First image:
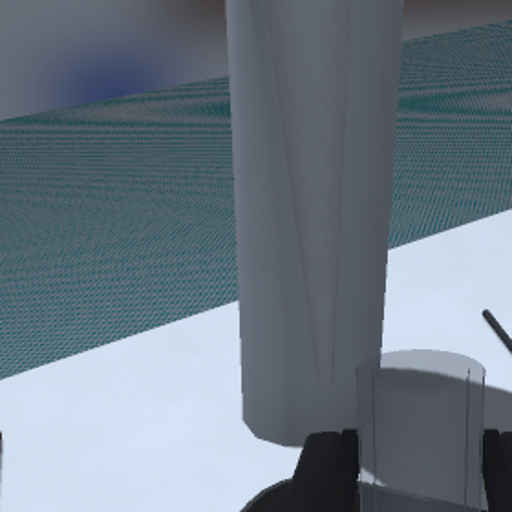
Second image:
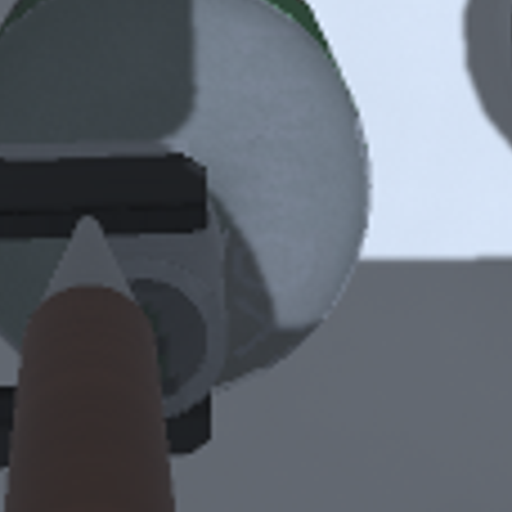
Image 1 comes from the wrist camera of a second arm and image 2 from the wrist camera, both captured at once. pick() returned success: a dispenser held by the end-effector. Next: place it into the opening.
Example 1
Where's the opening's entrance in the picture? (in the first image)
(420, 370)
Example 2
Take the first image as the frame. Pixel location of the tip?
(325, 382)
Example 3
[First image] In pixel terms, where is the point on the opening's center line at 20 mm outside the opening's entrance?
(420, 196)
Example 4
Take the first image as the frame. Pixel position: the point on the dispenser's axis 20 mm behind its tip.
(316, 200)
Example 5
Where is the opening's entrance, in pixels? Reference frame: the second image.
(143, 340)
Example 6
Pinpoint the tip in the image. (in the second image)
(88, 226)
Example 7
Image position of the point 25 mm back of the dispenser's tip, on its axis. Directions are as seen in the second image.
(88, 293)
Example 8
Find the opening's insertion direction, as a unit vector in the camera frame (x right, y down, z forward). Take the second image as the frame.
[0.04, -0.34, 0.94]
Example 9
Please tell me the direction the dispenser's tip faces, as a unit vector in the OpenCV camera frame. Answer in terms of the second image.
[-0.01, -0.34, 0.94]
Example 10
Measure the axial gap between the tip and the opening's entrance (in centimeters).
0.02 cm
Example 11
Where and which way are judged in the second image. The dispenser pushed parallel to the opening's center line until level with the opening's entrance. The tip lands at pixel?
(88, 225)
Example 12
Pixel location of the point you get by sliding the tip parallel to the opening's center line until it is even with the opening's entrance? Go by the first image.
(325, 384)
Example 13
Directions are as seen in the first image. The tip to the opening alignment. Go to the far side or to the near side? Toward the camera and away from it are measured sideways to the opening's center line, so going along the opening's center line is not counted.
far side
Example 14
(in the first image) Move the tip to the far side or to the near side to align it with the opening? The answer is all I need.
far side
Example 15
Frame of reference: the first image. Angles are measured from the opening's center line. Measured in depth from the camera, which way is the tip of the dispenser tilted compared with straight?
Toward the camera
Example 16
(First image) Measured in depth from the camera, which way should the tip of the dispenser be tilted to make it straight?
Away from the camera
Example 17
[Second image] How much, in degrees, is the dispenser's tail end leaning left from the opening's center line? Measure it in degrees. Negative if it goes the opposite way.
-2.6
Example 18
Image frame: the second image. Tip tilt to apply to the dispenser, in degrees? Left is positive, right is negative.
-2.6°
